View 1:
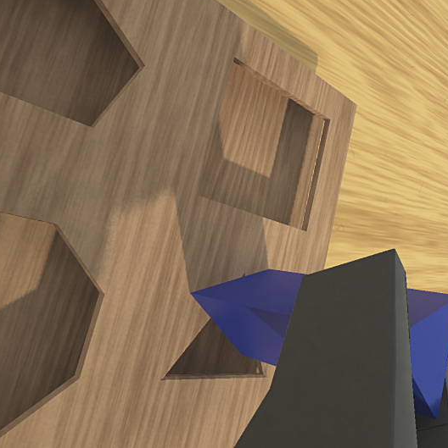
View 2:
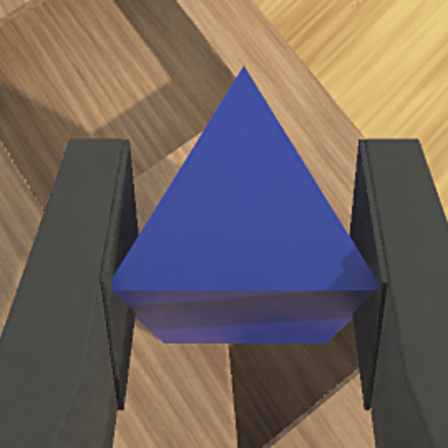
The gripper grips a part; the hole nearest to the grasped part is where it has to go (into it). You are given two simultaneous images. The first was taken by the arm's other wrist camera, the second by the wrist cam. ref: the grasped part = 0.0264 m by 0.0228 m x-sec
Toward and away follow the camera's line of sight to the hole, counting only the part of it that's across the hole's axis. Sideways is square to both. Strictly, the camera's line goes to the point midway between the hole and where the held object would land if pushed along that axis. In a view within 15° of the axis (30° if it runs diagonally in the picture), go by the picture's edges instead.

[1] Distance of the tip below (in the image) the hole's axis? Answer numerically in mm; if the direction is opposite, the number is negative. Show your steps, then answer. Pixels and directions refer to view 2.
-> Tip at (245, 294), hole at (286, 346)
Gap along the axis ≈ 0.2 mm
Pushed straight in, it lands at (245, 294)
Its miss has a component of 52.5 px toward the top of the picture
Scale that way ≈ 6.46 px/mm
Offset = 52.5 / 6.46 = 8.1 mm
Answer: -8.1
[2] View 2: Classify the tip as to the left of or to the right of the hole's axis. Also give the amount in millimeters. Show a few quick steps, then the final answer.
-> Tip at (245, 294), hole at (286, 346)
Gap along the axis ≈ 0.2 mm
Pushed straight in, it lands at (245, 294)
Its miss has a component of 40.6 px to the left
Scale that way ≈ 6.07 px/mm
Offset = 40.6 / 6.07 = 6.7 mm
Answer: Left, 6.7 mm
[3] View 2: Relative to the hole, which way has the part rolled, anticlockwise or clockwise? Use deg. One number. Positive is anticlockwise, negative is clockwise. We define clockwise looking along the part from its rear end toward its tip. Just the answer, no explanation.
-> -36
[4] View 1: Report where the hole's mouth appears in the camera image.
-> (228, 342)
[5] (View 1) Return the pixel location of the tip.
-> (235, 305)
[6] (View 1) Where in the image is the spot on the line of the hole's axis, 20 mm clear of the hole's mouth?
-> (274, 356)
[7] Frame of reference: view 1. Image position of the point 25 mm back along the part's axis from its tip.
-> (294, 318)
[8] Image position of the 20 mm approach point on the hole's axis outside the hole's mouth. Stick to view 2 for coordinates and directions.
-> (291, 336)
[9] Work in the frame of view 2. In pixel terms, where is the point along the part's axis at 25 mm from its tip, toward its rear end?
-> (244, 271)
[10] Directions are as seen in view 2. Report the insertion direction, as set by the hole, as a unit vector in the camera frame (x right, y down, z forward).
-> [0.00, 0.44, 0.90]
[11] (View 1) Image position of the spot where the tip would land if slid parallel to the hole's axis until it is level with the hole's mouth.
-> (235, 305)
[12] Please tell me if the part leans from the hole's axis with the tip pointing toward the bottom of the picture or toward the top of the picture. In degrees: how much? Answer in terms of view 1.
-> 0 degrees
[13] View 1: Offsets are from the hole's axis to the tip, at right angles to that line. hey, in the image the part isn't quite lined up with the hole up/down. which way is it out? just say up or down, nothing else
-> up
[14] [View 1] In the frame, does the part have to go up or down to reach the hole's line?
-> It has to go down in the frame.
